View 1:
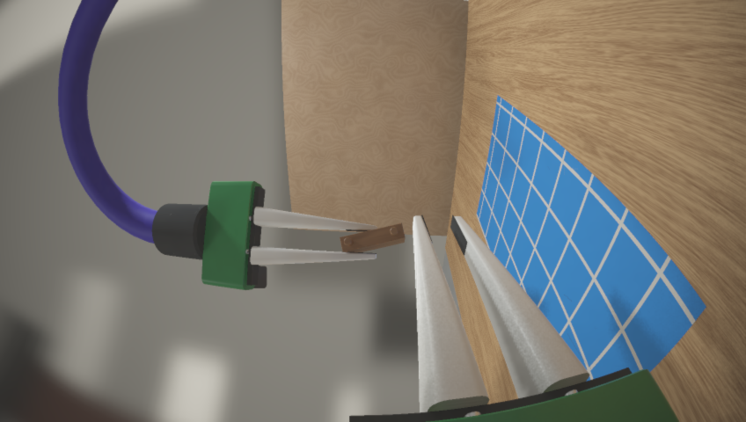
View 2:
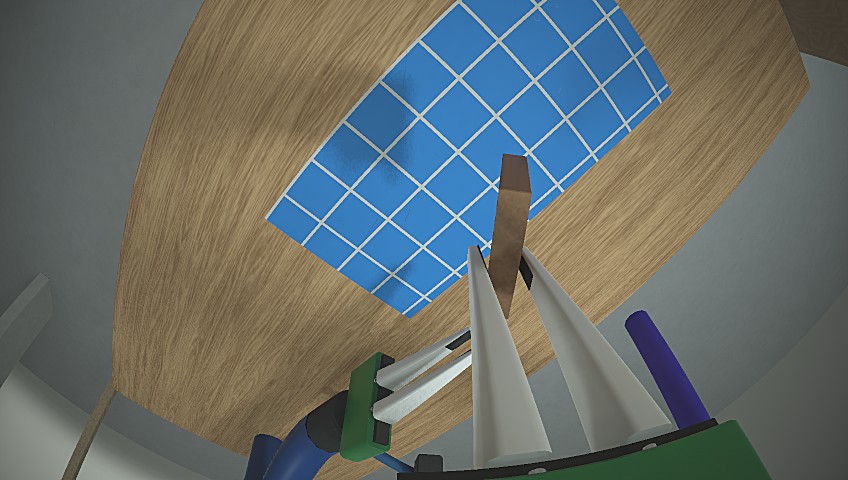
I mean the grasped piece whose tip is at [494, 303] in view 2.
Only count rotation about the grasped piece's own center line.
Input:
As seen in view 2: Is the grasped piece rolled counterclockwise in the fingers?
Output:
no

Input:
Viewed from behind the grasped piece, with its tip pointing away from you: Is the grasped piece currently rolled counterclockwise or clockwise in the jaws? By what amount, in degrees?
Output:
clockwise, 15 degrees

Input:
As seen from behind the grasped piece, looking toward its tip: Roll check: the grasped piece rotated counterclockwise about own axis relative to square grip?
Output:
no
